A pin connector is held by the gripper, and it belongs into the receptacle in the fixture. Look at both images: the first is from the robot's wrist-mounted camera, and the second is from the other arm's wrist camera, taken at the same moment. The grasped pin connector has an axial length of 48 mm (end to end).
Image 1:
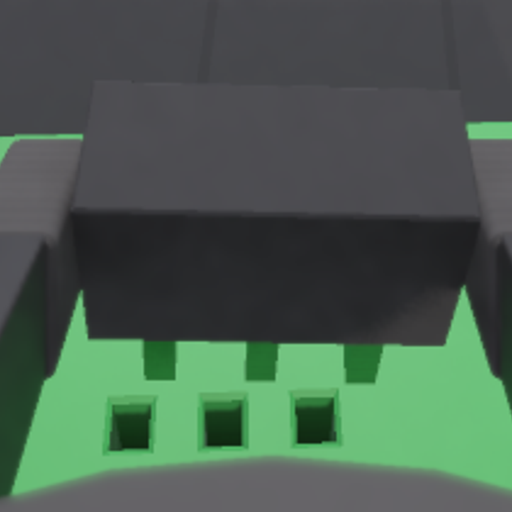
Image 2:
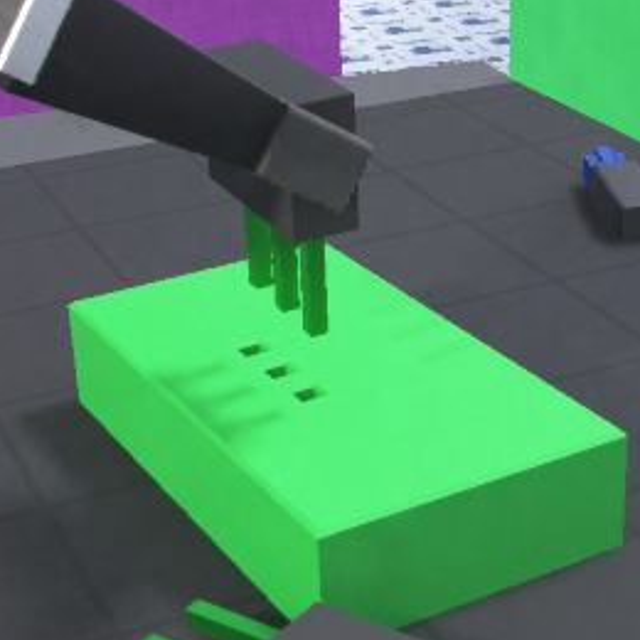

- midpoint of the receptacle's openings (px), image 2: (280, 369)
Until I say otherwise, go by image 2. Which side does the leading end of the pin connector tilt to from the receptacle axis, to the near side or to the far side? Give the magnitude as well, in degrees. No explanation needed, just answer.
3° to the far side
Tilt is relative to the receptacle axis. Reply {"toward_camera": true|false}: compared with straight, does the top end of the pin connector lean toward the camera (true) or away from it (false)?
{"toward_camera": true}
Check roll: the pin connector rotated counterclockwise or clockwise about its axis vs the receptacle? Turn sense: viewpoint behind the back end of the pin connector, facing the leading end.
clockwise
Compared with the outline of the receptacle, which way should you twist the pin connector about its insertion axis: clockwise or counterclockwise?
Twist it counterclockwise.
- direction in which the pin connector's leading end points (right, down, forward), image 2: [0.03, 0.88, 0.48]
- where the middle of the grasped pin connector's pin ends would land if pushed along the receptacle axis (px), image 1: (261, 419)
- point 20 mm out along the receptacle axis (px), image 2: (274, 276)
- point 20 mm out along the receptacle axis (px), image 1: (218, 348)
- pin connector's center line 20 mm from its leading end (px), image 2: (281, 211)
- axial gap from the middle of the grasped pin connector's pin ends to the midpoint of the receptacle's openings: 15.4 mm
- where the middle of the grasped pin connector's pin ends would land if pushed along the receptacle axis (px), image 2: (291, 378)
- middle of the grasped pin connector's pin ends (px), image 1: (260, 364)
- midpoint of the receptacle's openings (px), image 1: (222, 420)
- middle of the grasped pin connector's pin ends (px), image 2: (287, 307)
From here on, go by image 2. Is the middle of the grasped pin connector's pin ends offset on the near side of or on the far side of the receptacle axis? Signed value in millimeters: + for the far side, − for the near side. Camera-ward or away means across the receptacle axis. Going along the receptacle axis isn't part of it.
-4.4
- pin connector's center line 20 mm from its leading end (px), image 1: (266, 285)
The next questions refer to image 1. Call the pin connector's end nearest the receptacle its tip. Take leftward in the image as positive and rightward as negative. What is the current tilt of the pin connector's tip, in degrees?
2°
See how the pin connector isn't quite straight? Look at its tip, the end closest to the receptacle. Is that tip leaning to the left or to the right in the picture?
Left
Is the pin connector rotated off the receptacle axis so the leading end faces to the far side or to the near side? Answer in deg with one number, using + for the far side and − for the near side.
+1
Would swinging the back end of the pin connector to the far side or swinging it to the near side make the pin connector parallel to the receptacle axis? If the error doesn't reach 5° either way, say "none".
none
